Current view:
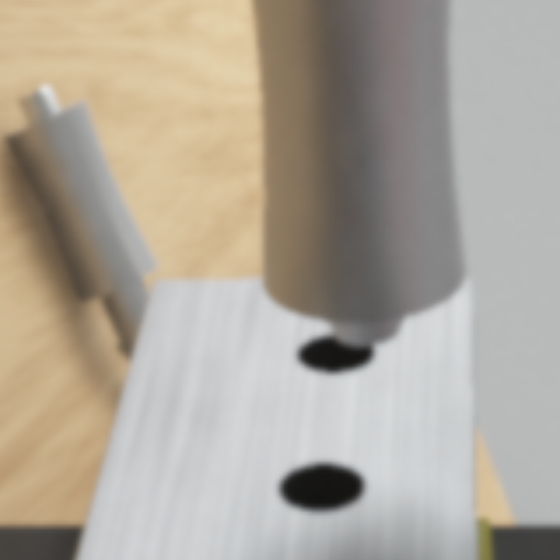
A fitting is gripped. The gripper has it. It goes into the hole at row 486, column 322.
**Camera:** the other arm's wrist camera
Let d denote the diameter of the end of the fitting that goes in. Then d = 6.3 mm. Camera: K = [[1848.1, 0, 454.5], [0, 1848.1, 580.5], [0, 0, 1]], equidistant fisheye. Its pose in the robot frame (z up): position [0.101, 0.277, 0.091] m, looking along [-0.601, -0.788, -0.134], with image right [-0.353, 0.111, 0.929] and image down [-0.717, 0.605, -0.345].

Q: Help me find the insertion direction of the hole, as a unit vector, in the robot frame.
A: [-0.93, 0.00, -0.36]
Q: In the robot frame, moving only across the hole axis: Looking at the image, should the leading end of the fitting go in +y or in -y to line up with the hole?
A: +y
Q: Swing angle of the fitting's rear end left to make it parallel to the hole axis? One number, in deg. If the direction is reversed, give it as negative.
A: -1
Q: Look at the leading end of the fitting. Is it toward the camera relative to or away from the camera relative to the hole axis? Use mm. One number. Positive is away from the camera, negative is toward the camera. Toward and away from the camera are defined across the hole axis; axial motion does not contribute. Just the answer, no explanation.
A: 7
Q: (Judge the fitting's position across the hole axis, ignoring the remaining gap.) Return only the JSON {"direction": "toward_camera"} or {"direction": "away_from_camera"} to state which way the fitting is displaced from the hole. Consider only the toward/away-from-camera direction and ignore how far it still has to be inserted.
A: {"direction": "away_from_camera"}
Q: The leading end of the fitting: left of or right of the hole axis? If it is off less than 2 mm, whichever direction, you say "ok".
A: right
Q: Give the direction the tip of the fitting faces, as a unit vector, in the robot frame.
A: [-0.94, 0.01, -0.34]
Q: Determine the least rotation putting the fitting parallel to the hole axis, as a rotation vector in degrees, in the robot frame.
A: [0, -1, 1]
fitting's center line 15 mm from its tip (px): (358, 159)
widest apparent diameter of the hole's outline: 89 px
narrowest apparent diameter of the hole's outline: 50 px
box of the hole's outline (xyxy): [277, 462, 366, 512]
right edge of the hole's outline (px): (366, 485)
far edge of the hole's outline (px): (321, 462)
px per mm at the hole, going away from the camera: 7.1
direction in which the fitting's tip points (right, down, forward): [0.02, 0.80, 0.60]
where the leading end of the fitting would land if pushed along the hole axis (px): (370, 437)
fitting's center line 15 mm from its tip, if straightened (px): (362, 160)
